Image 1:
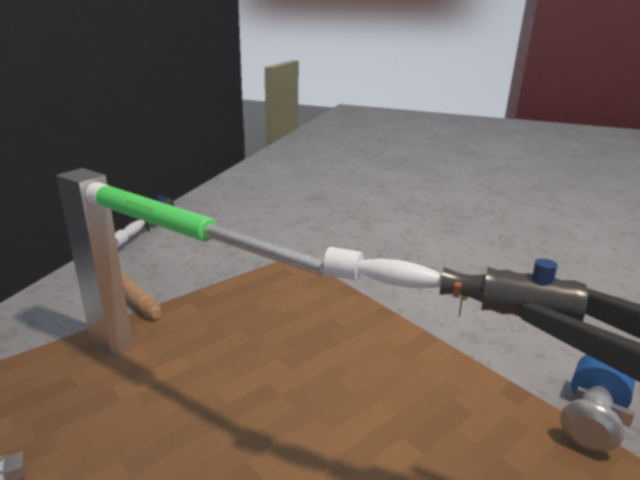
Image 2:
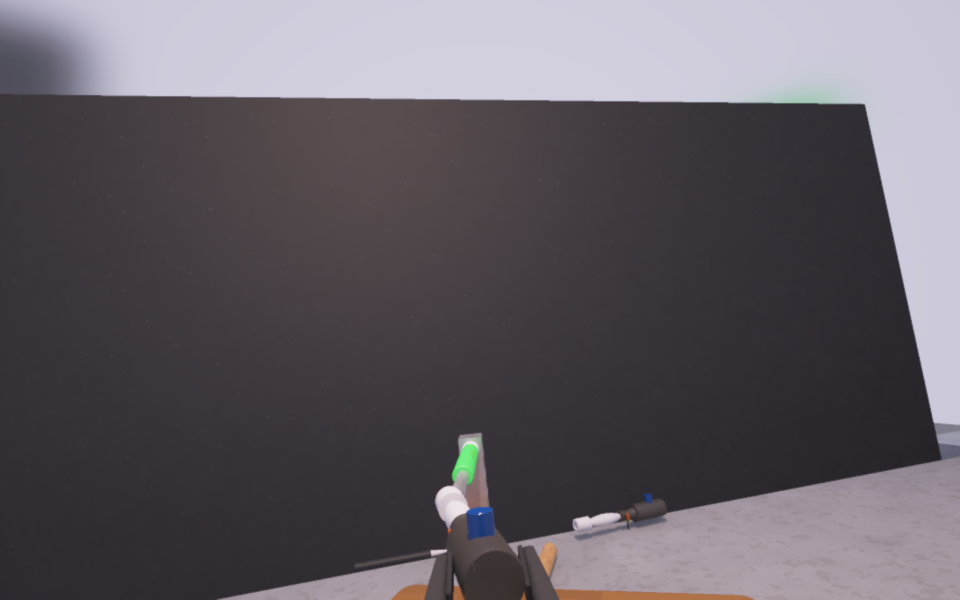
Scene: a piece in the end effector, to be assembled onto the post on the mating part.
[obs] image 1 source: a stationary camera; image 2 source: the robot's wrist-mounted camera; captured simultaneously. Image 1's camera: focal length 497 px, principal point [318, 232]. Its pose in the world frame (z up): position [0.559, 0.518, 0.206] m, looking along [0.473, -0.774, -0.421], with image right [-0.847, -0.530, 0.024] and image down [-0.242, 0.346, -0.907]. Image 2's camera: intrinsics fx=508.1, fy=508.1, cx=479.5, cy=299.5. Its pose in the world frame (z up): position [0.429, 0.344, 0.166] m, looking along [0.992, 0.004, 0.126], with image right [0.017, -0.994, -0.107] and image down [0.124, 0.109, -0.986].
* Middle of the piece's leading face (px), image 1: [327, 260]
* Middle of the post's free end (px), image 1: [324, 269]
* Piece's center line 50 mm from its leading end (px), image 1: [455, 283]
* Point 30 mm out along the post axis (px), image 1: [392, 291]
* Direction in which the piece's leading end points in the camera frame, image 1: [-0.94, -0.15, 0.32]
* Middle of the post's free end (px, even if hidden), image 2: [453, 511]
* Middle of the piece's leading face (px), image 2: [449, 500]
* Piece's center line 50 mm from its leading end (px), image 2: [467, 534]
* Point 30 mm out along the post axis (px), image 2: [445, 535]
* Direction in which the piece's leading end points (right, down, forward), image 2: [-0.18, 0.17, 0.97]
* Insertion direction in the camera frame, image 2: [0.03, 0.12, 0.99]
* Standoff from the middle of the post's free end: 1.7 mm
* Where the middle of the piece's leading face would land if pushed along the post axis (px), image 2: [449, 499]
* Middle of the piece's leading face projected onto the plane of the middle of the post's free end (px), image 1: [323, 259]
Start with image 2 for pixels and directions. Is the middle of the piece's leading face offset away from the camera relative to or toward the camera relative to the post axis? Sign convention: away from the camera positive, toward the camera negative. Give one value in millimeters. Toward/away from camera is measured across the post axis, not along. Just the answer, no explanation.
-3.9
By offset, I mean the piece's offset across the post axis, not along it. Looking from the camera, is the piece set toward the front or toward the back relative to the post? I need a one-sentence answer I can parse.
It is set toward the front.
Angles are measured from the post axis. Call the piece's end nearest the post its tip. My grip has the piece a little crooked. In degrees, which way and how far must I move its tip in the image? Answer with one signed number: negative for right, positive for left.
-11°
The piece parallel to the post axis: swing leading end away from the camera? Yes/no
No
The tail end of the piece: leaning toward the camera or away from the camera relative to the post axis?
Toward
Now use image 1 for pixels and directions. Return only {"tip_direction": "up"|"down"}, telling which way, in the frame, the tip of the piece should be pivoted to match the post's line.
{"tip_direction": "up"}
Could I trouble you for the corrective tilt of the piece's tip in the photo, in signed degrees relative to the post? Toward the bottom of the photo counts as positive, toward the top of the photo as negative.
-8°
